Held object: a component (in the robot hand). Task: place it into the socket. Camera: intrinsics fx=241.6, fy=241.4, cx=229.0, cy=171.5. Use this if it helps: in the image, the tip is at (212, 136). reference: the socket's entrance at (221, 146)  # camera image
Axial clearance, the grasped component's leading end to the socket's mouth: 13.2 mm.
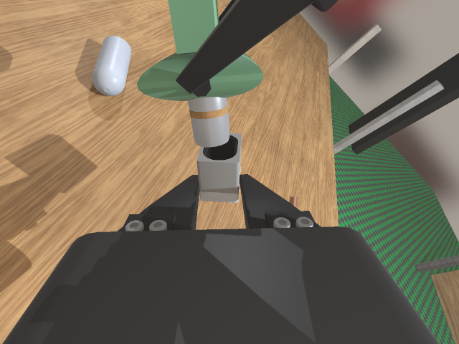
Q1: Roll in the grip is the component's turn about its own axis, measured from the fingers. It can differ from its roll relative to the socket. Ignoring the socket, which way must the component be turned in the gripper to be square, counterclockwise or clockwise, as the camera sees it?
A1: It must be turned clockwise in the gripper.
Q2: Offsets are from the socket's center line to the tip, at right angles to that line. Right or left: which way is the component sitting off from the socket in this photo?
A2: left
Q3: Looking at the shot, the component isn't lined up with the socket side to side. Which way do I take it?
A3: Right
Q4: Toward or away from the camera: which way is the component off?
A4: Toward the camera
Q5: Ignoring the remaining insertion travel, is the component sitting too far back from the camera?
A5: No.
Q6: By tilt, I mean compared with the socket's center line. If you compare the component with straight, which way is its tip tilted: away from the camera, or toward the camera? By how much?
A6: Toward the camera, 6 degrees
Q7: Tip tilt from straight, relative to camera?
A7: 6° toward the camera.
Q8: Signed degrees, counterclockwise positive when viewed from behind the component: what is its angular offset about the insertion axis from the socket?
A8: +5
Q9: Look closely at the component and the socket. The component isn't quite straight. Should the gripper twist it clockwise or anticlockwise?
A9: clockwise
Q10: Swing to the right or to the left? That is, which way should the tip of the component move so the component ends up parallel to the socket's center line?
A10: Left
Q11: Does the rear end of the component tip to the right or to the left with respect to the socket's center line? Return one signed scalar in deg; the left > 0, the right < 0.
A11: 4
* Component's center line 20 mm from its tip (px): (206, 83)
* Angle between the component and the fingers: 51 degrees
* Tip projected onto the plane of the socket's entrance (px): (214, 163)
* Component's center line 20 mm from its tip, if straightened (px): (210, 84)
